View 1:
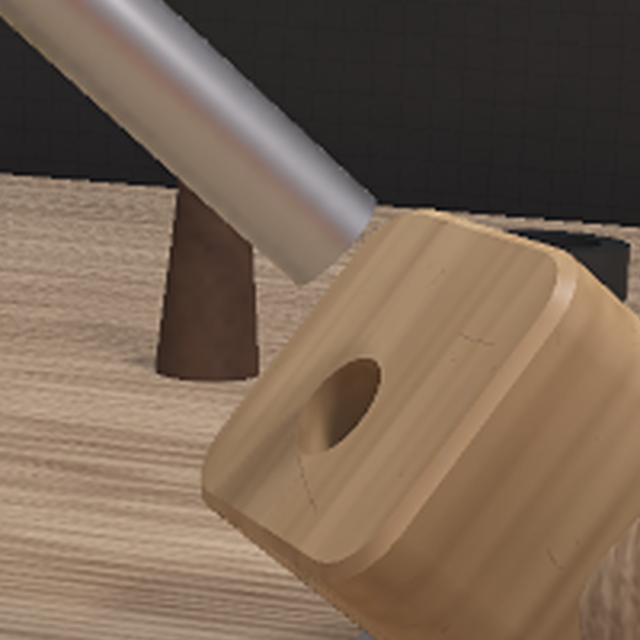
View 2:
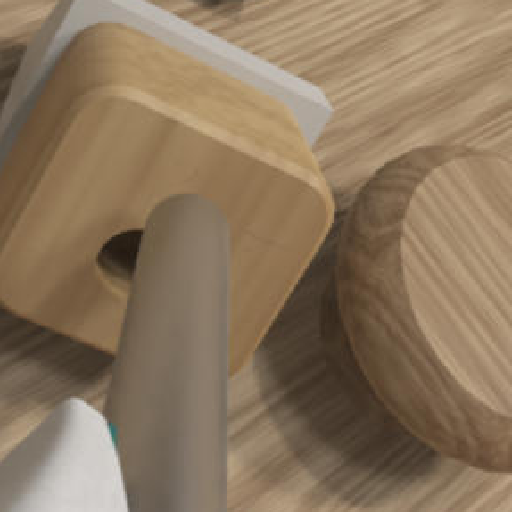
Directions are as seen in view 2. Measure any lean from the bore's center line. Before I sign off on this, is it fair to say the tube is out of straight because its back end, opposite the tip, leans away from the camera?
No
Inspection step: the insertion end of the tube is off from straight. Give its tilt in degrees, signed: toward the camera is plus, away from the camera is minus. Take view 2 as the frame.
-8°
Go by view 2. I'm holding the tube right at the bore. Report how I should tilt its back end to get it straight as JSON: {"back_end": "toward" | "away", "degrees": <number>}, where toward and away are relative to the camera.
{"back_end": "away", "degrees": 8}
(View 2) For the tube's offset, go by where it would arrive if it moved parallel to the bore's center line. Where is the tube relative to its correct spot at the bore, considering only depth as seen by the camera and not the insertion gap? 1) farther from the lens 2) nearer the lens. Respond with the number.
2
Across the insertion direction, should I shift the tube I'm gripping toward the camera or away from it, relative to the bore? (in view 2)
I should shift it away from the camera.
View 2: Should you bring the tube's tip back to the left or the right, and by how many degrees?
The left, 7°
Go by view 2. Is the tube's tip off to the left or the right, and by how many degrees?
The right, 7°
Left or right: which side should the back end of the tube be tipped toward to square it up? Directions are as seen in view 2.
Right
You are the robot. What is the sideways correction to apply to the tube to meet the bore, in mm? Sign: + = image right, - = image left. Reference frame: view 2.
-8.5 mm
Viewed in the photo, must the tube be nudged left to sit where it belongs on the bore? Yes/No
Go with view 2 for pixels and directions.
Yes
